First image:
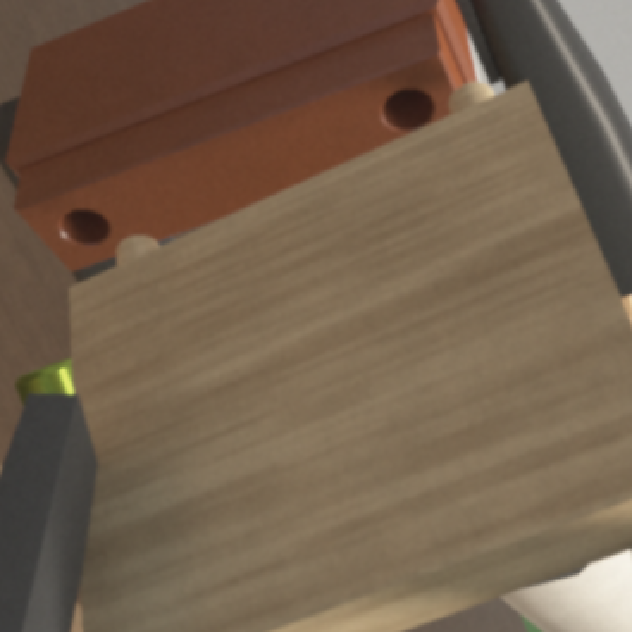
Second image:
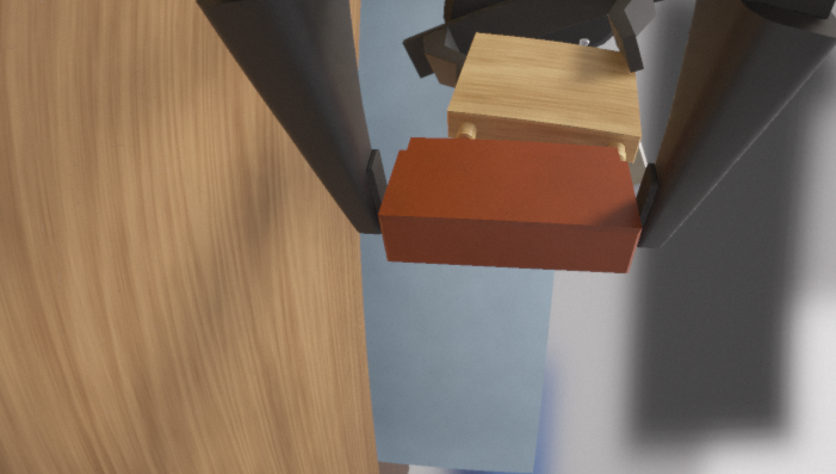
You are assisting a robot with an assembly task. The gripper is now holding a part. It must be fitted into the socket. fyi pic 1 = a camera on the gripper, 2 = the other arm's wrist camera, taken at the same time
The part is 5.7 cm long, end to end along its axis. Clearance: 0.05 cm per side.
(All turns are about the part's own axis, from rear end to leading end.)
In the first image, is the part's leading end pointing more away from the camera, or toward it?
away
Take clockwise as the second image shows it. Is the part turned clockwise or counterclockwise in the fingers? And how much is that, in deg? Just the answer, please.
23 degrees clockwise
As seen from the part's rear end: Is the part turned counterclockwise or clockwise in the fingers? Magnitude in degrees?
23 degrees counterclockwise
